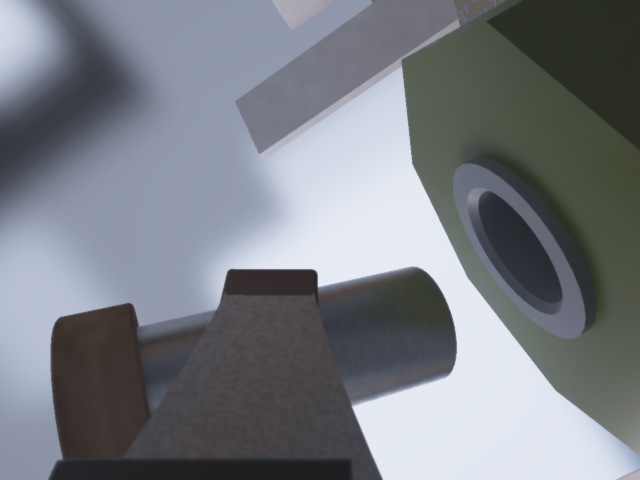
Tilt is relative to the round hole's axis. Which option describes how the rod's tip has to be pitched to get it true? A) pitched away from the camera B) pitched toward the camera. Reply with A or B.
B
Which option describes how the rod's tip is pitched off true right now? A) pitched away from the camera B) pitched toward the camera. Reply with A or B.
A
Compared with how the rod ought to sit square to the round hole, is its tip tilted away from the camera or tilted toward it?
Away from the camera
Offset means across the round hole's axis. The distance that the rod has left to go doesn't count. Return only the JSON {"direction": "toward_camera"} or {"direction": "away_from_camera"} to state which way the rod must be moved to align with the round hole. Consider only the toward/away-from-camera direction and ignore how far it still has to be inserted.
{"direction": "away_from_camera"}
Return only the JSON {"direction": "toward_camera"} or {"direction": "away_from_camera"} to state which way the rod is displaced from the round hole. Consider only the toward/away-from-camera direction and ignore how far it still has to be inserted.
{"direction": "toward_camera"}
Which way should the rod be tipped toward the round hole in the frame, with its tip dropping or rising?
rising
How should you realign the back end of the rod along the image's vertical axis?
Tilt it down
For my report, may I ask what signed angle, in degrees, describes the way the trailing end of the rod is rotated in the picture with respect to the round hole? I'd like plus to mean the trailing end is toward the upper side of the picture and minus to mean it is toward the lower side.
+14°
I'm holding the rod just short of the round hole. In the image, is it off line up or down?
down
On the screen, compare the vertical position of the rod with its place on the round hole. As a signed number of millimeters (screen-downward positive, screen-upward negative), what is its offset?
+4 mm
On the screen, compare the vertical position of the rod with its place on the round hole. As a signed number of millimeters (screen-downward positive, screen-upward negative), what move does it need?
-4 mm
